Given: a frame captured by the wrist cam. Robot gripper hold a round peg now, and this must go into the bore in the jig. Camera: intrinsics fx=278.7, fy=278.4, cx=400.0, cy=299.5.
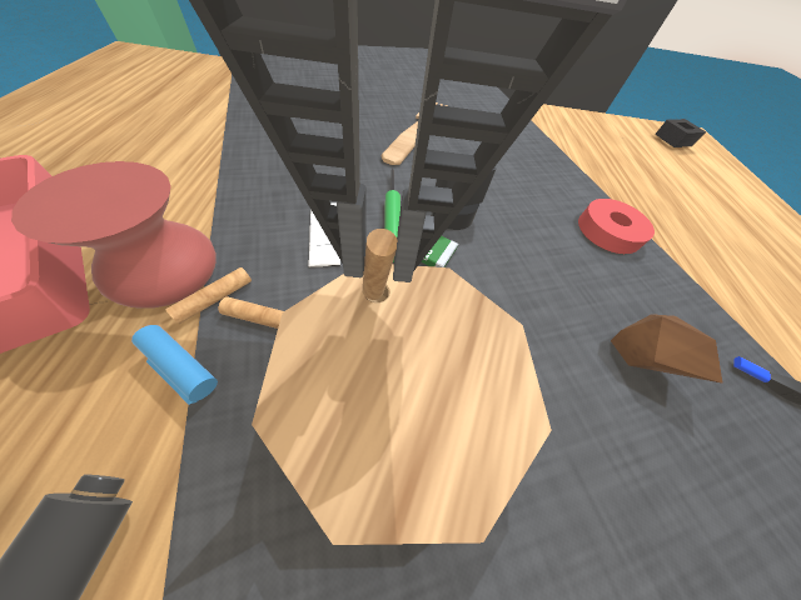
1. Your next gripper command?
Swing the round peg's top 3 deg to the left and 14 deg further from the camera, pivoting on its tip. Shift the round peg 1.5 mm to the right. Then push it straight in.
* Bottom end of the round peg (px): [373, 289]
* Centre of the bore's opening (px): [377, 291]
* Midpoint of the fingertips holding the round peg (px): [379, 269]
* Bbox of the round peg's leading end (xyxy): [362, 279, 383, 299]
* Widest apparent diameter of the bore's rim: 24 px
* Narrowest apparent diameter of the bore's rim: 19 px
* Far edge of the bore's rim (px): [377, 282]
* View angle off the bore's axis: 35 deg
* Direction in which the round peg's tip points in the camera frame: [-0.16, 0.33, 0.93]
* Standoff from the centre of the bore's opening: 1.2 mm
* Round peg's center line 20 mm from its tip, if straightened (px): [374, 252]
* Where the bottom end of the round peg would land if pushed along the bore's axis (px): [373, 291]
